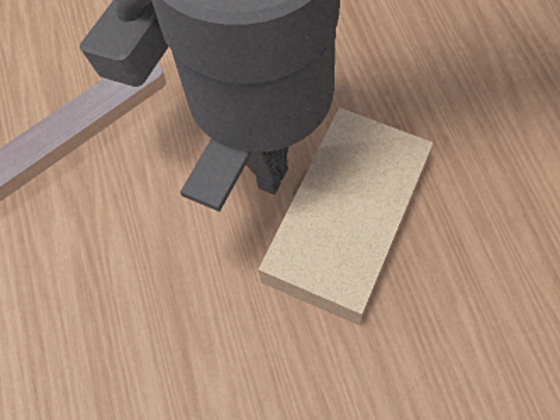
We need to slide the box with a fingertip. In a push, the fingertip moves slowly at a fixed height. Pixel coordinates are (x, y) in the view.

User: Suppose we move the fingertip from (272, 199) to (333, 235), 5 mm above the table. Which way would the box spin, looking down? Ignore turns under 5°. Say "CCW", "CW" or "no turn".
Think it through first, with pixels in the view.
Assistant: In the view, it goes mostly right.
The center of mass is at (349, 211). Projected to the push's height, it's at (348, 216).
The push's line passes below the center of mass.
Pushing right, below the center of mass, turns it counterclockwise.
Answer: CCW
